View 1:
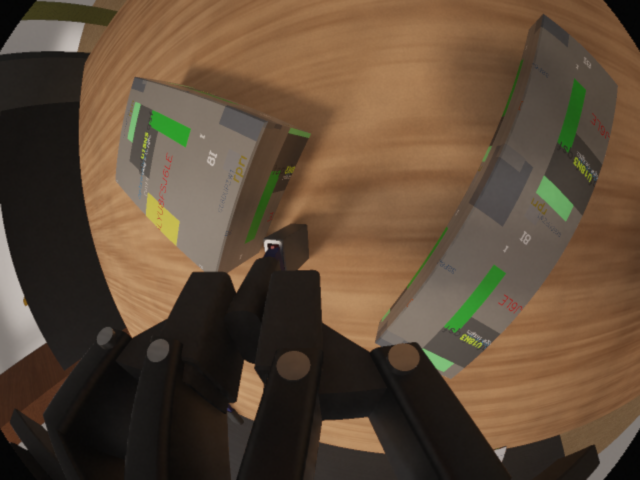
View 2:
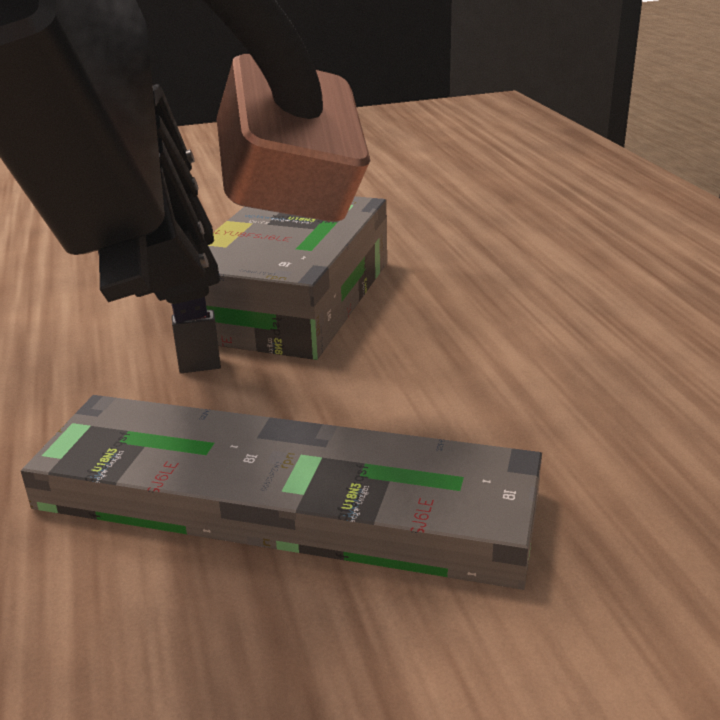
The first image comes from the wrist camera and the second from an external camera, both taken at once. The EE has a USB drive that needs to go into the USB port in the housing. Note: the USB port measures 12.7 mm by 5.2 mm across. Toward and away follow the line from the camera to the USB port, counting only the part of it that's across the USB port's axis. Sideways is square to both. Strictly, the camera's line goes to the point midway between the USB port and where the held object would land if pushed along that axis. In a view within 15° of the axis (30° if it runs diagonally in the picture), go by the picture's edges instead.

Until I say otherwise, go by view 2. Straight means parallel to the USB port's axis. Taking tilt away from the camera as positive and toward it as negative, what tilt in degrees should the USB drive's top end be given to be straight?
+20°
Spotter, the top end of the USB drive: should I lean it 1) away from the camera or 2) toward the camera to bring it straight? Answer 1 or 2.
1
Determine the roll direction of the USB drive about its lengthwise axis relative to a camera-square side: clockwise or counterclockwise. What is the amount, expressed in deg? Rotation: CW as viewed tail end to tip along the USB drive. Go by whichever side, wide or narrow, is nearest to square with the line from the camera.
counterclockwise, 6°
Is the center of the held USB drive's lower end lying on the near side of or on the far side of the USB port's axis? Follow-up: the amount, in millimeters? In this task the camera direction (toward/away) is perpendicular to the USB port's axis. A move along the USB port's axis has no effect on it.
near side, 1.5 mm
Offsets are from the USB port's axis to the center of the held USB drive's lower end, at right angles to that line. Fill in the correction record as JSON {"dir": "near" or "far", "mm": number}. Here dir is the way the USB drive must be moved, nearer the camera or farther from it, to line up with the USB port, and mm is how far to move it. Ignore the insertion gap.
{"dir": "far", "mm": 1.5}
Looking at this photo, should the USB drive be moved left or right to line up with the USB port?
It should be moved right.
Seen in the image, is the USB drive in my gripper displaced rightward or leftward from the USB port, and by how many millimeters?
Leftward, 0.8 mm
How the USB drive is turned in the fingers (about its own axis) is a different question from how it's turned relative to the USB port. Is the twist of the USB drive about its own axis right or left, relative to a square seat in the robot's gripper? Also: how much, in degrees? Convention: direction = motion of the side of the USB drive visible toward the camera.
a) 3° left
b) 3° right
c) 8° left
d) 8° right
d
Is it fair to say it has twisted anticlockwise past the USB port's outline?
Yes
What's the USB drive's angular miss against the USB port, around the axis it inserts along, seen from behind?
8 degrees counterclockwise
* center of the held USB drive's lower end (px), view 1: (277, 263)
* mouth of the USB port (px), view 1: (274, 260)
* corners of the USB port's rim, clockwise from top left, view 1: (266, 242), (279, 243), (283, 277), (270, 275)
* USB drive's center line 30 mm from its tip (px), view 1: (258, 315)
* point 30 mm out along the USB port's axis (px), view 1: (218, 303)
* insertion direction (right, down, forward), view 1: [0.34, -0.30, 0.89]
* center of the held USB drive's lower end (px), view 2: (190, 315)
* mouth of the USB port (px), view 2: (193, 316)
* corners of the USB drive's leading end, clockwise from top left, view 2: (173, 315), (205, 307), (208, 316), (176, 323)
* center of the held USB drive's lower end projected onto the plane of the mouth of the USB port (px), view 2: (191, 318)
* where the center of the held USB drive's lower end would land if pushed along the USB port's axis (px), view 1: (278, 262)
